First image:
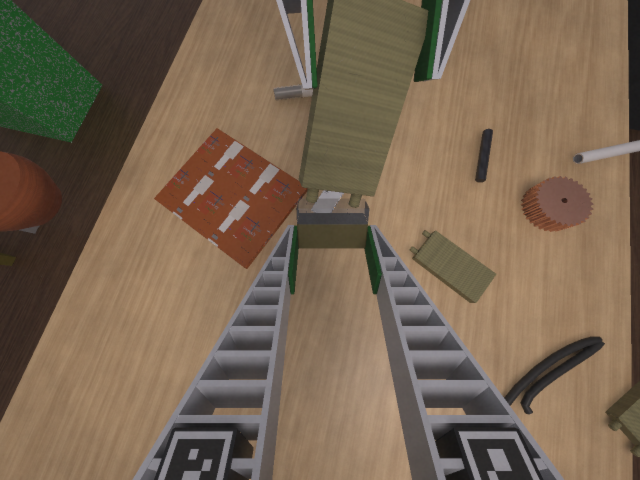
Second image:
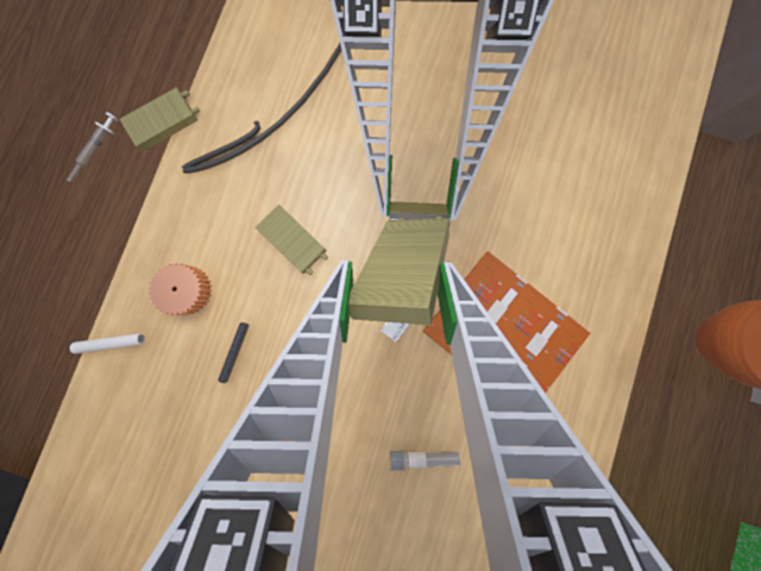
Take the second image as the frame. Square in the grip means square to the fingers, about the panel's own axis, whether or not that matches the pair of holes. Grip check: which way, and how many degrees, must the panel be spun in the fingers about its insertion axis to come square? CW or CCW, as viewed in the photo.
CW 13°
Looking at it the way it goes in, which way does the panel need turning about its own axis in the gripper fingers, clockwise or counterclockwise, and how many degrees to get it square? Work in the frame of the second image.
13° clockwise
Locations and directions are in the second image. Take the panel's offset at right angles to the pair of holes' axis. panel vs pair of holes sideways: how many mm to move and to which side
1.6 mm, left
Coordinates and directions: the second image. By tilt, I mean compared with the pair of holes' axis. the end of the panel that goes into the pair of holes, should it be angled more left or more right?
left
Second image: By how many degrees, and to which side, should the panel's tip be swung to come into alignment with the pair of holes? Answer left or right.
11 degrees, left
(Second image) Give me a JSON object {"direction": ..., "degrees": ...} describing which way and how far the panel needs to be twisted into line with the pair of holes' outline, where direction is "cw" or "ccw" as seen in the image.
{"direction": "cw", "degrees": 13}
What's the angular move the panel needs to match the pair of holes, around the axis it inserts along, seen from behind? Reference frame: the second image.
13 degrees clockwise
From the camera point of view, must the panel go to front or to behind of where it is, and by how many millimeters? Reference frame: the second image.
To behind, 9.9 mm
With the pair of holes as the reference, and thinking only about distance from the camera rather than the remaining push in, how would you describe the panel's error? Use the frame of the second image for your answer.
Closer to the camera than the target
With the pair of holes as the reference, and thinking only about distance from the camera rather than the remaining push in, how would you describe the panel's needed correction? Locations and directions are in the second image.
Further from the camera
